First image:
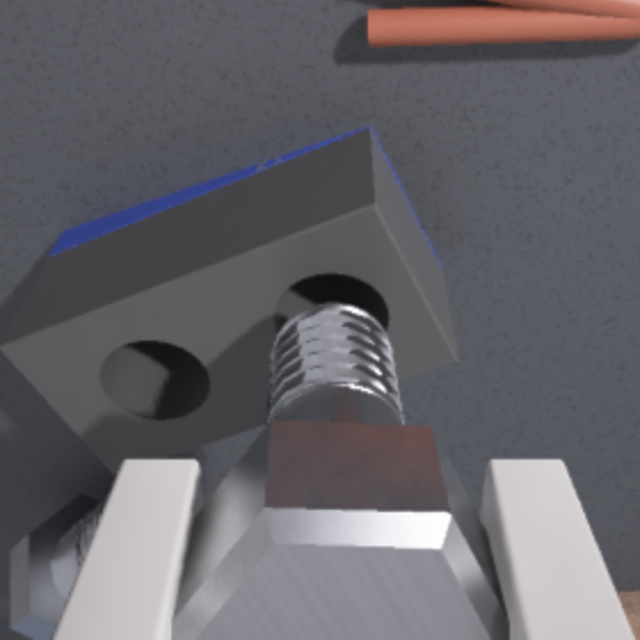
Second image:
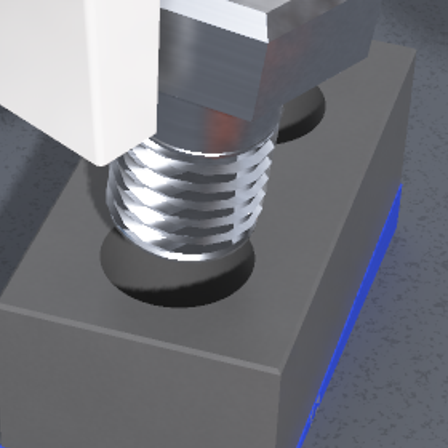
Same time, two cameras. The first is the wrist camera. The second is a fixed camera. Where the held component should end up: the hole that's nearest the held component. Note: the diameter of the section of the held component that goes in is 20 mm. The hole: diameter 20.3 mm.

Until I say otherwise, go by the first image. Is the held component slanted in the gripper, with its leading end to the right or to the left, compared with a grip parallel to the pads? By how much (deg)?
left, 2 deg
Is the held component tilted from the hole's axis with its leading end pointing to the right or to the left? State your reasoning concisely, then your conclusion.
Leading end at (331, 353)
30 mm back along its center line: (338, 505)
If it were straight, that would be at (328, 536)
The difference has a component of 9.6 px to the right
At about 8.06 px/mm, that's 9.6 / 8.06 = 1.2 mm
Its rear end leans asin(1.2 / 30) = 2° that way, so its leading end points to the left
Answer: left
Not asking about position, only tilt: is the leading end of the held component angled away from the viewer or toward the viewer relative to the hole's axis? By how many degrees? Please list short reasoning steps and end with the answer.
If it were straight, the held component would be seen about 46° from end-on
It's seen about 36° from end-on
Its rear end leans 46 - 36 = 10° toward the viewer, so its leading end points away from the viewer
Answer: away, 10 deg
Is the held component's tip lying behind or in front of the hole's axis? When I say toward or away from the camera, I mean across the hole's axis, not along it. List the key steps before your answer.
The first image: leading end at (331, 353), hole at (331, 319)
The second image: leading end at (182, 208), hole at (177, 256)
Let g be the gap along the axis, d the offset away from the first image's camera, and s the offset to the right in the first image
s ≈ 0.2 mm
In the first image it looks 5.3 mm out along the axis: 0.69 g + 0.73 d = 5.3
In the second image it looks 0.5 mm across the axis (right is positive): -0.73 d - 0.69 s = 0.5
Solving: g = 8.6 mm, d = -0.9 mm
Answer: in front
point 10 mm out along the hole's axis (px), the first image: (330, 363)
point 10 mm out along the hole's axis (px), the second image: (178, 195)
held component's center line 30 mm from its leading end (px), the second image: (212, 33)
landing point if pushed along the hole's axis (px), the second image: (181, 259)
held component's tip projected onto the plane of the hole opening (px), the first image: (332, 315)
